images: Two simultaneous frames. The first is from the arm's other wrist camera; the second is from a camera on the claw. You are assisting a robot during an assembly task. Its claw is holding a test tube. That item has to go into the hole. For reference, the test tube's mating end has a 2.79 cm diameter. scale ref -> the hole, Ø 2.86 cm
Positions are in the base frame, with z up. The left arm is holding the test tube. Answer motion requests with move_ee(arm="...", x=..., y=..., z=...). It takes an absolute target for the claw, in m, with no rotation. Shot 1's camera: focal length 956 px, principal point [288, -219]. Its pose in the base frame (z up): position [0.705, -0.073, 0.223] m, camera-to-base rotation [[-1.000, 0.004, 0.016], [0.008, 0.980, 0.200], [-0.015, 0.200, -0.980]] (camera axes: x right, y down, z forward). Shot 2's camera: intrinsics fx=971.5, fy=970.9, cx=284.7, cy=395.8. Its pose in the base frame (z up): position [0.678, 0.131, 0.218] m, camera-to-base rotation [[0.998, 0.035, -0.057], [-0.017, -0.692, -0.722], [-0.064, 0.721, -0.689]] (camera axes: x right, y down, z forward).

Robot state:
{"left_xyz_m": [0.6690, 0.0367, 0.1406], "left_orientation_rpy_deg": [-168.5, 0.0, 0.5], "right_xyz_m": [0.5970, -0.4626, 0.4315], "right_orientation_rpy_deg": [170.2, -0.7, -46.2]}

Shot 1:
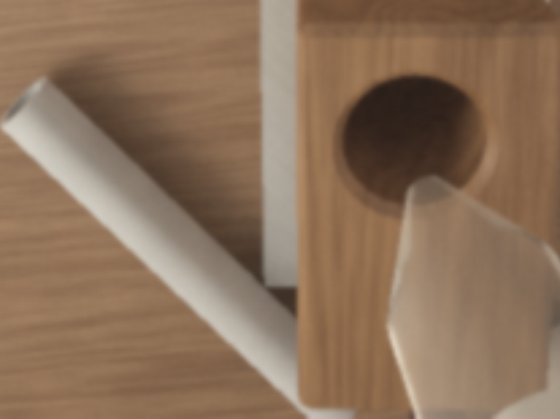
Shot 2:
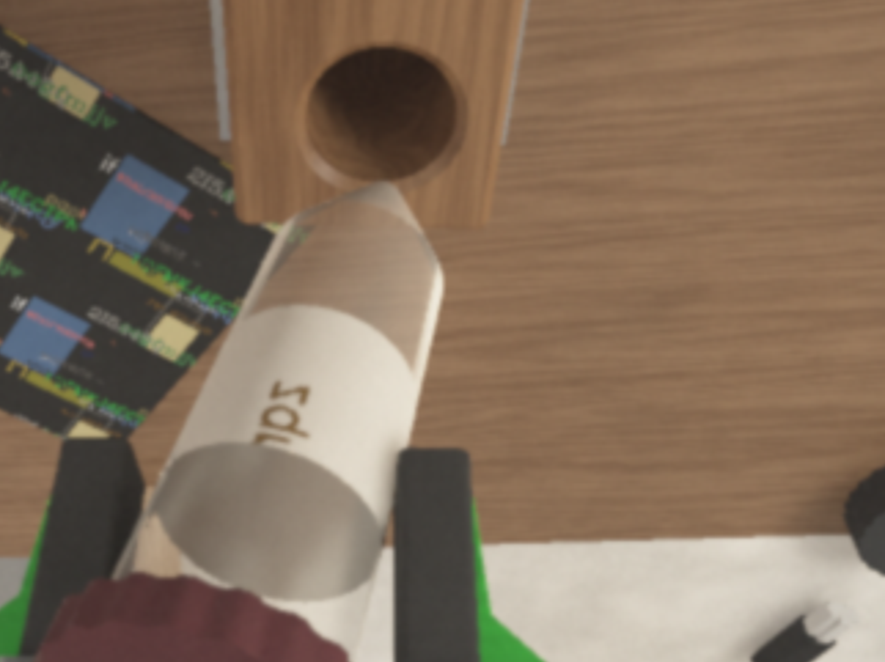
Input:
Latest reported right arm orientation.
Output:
[170.2, -0.7, -46.2]
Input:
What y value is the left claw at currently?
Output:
0.0367
